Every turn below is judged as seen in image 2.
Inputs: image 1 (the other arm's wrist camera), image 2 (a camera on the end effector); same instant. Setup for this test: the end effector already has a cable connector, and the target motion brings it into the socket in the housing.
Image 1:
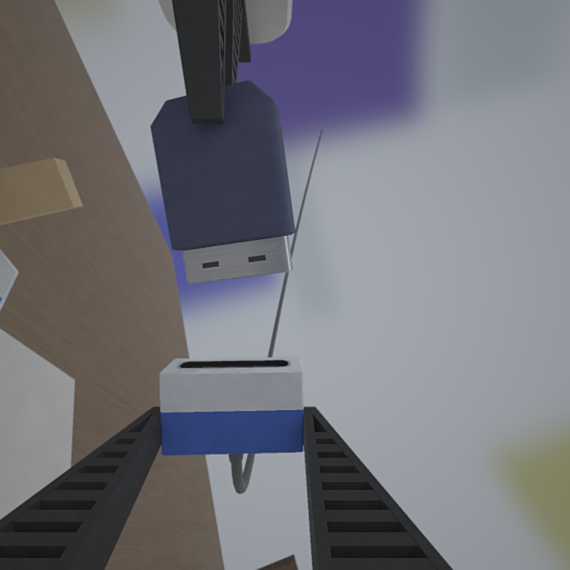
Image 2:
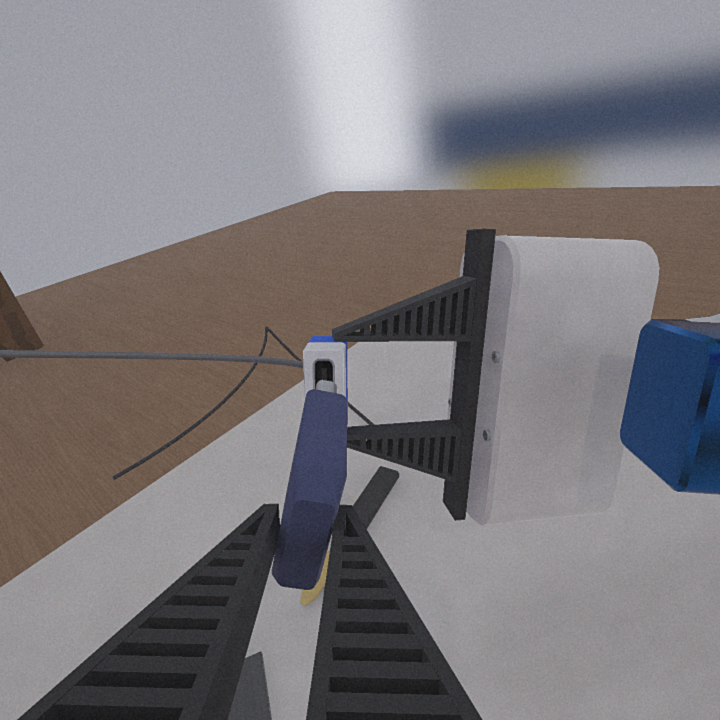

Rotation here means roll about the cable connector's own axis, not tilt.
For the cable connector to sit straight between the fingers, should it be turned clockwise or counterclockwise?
Counterclockwise
